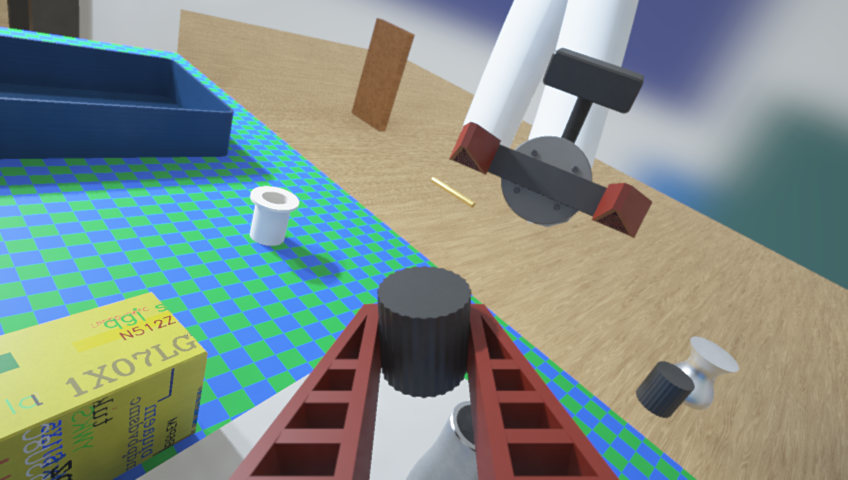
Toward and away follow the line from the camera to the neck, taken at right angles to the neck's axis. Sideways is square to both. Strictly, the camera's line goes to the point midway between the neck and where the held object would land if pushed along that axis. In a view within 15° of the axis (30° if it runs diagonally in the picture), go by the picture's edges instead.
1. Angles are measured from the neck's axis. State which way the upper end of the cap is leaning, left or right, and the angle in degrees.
Left, 18 degrees

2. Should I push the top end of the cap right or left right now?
Right

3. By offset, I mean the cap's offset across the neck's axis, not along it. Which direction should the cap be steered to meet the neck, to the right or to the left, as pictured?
It should be steered to the right.
